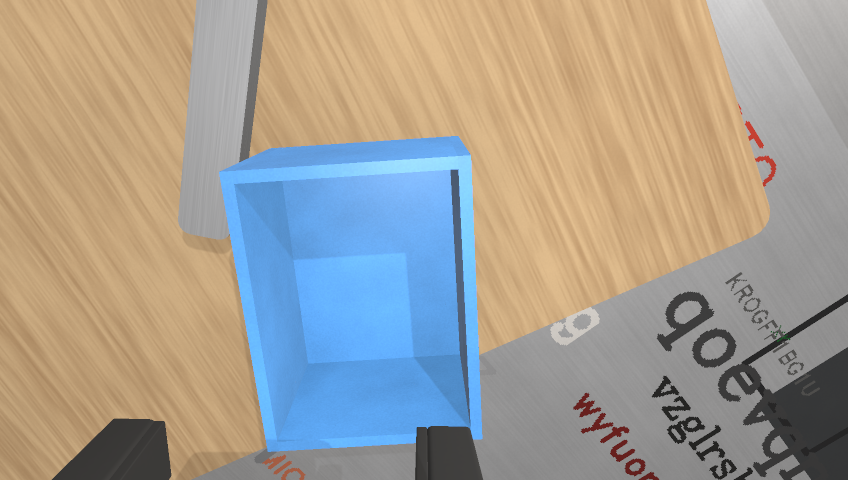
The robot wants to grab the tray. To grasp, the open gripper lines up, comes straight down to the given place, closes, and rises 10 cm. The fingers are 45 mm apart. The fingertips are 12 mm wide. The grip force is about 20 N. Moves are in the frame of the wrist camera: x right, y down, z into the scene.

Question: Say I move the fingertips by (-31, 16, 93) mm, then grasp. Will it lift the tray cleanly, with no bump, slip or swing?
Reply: Yes

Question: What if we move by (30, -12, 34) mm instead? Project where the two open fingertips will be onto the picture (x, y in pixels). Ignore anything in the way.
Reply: (355, 345) and (538, 350)

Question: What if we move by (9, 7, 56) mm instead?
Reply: (293, 397) and (450, 401)

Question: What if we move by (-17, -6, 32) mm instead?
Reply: (158, 374) and (345, 378)

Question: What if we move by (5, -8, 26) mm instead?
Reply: (242, 371) and (438, 376)

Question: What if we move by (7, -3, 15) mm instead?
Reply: (234, 405) and (448, 411)

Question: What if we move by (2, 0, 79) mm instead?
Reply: (288, 355) and (424, 358)

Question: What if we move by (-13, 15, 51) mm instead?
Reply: (208, 430) and (371, 434)

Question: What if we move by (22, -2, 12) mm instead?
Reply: (304, 415) and (523, 421)
